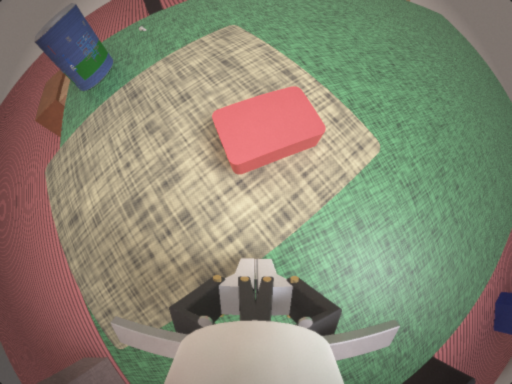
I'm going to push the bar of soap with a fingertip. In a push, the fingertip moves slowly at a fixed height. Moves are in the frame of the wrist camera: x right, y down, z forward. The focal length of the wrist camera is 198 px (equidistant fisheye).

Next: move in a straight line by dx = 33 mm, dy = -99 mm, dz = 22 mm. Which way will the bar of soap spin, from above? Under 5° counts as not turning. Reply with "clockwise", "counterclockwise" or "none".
counterclockwise

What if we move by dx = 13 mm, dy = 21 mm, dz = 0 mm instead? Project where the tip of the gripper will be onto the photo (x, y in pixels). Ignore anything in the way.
(273, 297)
